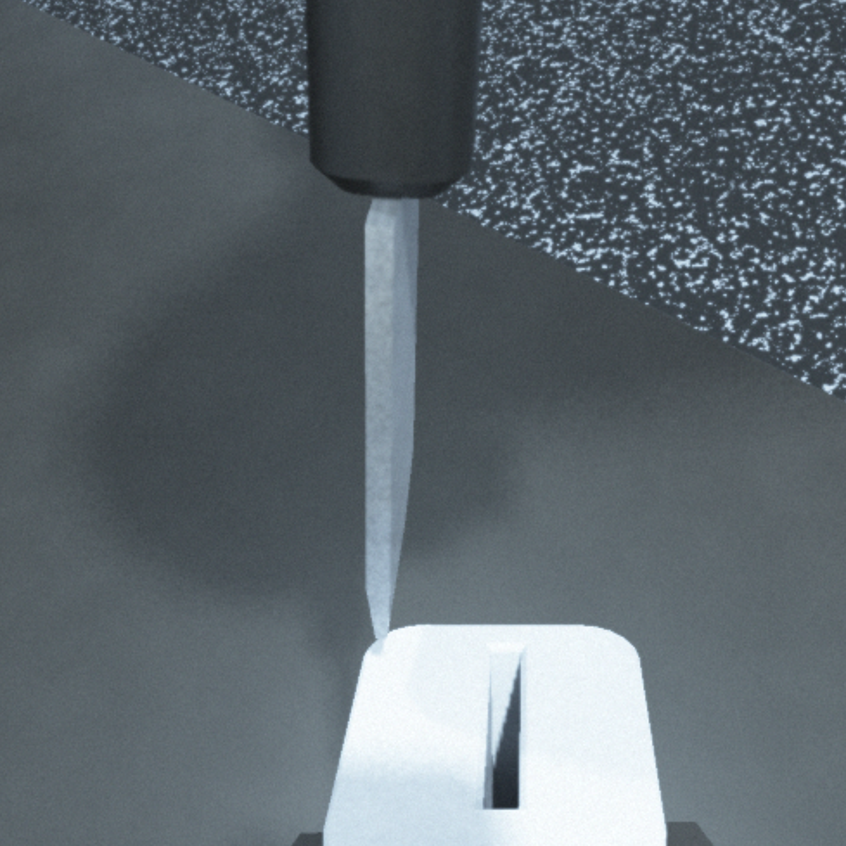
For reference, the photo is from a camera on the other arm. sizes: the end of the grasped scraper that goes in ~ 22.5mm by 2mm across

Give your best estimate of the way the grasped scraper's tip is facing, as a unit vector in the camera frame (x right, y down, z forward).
[-0.06, 0.84, 0.54]
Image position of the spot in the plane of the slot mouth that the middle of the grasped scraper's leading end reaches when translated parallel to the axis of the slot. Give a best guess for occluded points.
(394, 643)
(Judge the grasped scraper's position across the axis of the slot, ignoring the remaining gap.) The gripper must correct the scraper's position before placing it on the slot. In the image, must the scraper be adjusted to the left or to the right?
To the right
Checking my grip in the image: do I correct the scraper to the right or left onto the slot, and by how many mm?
Right, 10.2 mm
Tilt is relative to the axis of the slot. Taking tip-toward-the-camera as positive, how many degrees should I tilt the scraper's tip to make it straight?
11 degrees
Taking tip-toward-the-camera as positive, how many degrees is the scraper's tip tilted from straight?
-11 degrees
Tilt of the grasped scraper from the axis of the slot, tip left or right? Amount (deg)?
Left, 3°
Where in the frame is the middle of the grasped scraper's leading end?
(391, 578)
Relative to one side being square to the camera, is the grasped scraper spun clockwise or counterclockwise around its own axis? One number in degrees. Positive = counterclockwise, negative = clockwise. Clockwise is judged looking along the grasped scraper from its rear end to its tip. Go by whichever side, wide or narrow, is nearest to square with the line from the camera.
-6
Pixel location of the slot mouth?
(503, 717)
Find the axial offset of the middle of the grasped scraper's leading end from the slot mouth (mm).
7.4 mm
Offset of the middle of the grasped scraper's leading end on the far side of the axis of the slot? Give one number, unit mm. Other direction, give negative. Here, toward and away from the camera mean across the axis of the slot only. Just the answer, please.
13.1
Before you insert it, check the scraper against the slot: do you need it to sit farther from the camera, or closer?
Closer
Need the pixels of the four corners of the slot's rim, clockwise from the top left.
(491, 646), (521, 646), (519, 804), (482, 804)
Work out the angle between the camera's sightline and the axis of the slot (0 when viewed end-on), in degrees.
54°
